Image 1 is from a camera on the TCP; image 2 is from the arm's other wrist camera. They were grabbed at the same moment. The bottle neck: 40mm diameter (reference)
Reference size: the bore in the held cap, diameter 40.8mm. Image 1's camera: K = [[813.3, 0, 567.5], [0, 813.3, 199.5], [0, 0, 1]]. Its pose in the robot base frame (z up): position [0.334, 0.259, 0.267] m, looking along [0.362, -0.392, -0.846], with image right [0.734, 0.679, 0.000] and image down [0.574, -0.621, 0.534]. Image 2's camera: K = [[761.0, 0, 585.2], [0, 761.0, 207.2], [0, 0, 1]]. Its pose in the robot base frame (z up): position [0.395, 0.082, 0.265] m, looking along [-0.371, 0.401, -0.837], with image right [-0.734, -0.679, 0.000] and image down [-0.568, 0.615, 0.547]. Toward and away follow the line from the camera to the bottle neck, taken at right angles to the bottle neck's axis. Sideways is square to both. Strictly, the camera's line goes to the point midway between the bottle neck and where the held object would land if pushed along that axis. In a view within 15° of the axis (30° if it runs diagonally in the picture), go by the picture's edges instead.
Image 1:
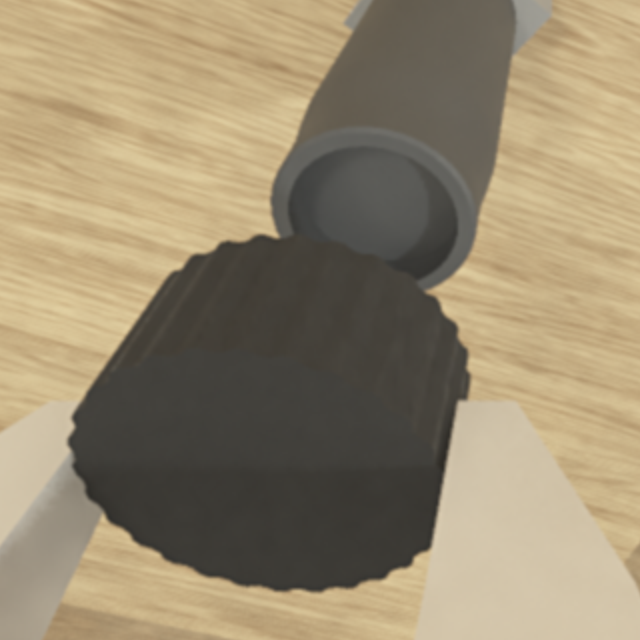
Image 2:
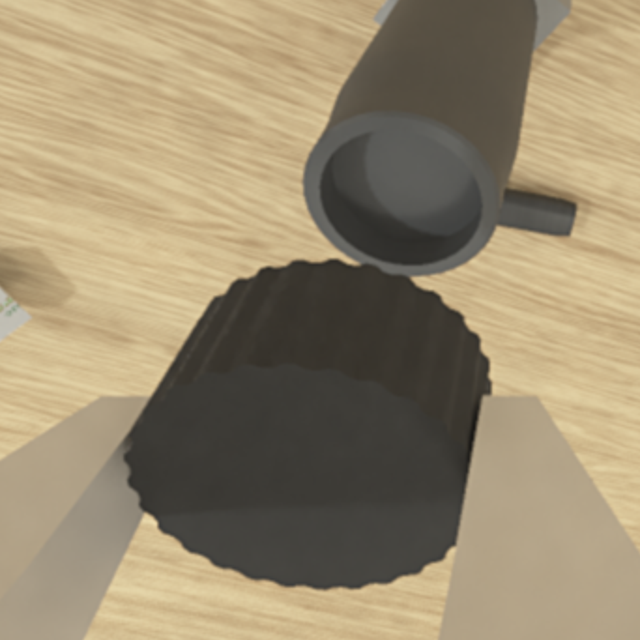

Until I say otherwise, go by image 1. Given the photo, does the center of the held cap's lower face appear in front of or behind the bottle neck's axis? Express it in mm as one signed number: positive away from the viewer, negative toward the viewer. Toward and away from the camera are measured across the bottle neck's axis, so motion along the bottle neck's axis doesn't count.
-4.4

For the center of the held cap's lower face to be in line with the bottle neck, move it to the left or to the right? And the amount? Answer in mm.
1.3 mm right

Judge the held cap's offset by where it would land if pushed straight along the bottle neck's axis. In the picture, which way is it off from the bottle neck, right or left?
left

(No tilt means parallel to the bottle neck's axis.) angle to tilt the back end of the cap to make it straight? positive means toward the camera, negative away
+2°

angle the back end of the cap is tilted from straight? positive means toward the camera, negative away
-2°
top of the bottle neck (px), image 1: (373, 220)
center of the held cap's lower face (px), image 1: (312, 363)
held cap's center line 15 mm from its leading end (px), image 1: (278, 445)
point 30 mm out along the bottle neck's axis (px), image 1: (336, 322)
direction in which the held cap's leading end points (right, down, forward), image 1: [0.03, -0.55, 0.84]
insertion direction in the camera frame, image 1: [0.00, -0.53, 0.85]
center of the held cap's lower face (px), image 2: (345, 377)
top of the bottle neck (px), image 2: (401, 201)
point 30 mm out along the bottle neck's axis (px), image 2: (365, 297)
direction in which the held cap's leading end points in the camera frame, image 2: [-0.03, -0.53, 0.85]
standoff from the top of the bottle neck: 44.2 mm
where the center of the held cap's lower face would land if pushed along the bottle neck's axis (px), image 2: (401, 220)
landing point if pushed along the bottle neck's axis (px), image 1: (373, 200)
